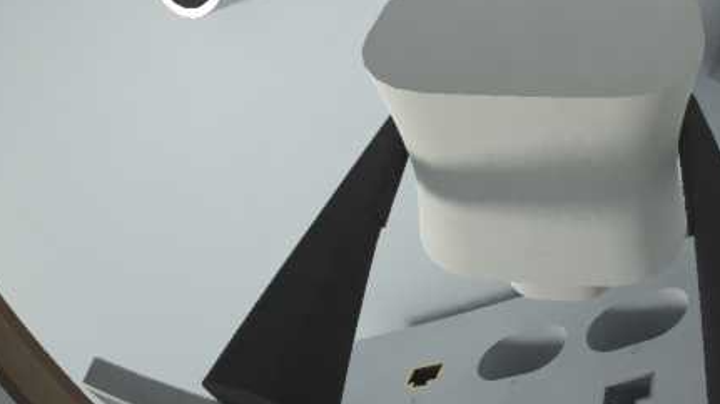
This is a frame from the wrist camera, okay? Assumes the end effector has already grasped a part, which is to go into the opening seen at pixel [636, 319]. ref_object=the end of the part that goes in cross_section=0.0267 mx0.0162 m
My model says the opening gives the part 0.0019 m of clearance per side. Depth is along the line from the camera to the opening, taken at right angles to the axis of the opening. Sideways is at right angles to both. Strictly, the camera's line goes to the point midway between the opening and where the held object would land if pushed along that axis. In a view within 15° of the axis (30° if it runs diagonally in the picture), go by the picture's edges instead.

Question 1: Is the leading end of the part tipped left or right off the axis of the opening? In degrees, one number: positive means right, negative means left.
-16

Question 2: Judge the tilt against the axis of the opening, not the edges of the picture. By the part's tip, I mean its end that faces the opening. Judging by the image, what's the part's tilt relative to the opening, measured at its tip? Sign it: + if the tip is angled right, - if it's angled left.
-16°

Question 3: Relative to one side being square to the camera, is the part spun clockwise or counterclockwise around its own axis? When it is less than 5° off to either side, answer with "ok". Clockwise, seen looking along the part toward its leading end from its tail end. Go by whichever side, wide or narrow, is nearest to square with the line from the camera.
clockwise

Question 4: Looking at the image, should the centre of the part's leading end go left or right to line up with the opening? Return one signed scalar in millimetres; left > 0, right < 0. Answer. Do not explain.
-9.2

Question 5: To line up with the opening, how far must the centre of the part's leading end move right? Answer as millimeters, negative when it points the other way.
9.2

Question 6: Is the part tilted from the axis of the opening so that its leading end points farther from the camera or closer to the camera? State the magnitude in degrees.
farther, 31°

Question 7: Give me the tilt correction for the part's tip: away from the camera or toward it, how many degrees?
Toward the camera, 31°
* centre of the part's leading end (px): (560, 275)
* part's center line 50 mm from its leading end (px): (544, 134)
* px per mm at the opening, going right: 3.8
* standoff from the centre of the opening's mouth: 22.6 mm
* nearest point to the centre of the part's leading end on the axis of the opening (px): (594, 259)
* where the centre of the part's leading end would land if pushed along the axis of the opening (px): (603, 333)
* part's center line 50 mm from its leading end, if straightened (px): (453, 113)
